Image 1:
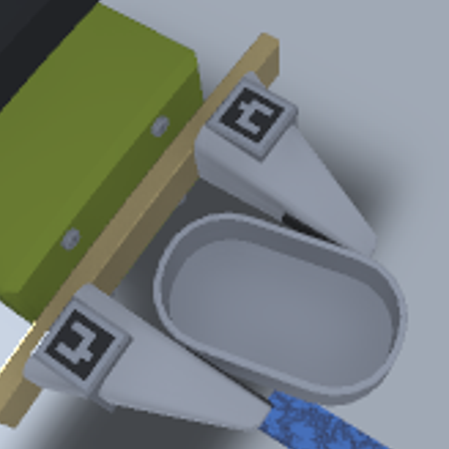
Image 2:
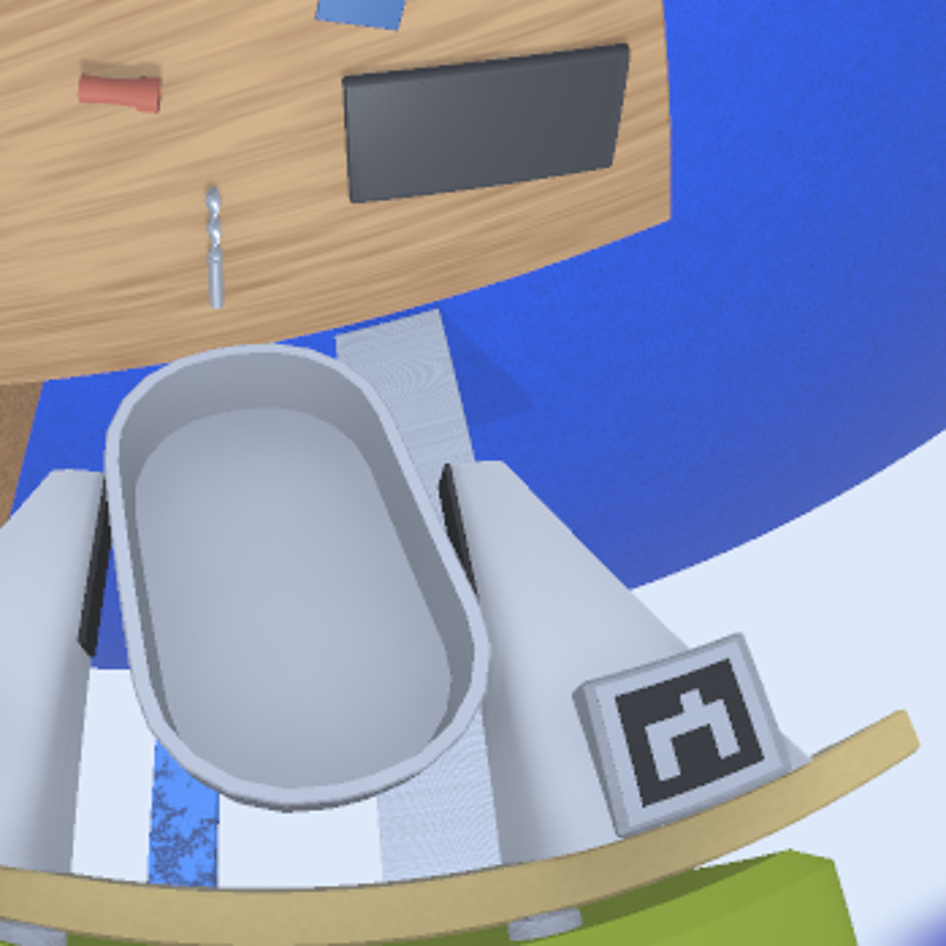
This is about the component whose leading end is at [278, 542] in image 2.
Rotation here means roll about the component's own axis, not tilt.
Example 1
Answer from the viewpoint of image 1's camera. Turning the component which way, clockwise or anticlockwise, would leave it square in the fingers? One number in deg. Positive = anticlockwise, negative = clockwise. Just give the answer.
-12.6

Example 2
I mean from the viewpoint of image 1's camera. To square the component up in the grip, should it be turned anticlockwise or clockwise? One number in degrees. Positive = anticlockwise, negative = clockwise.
-12.6
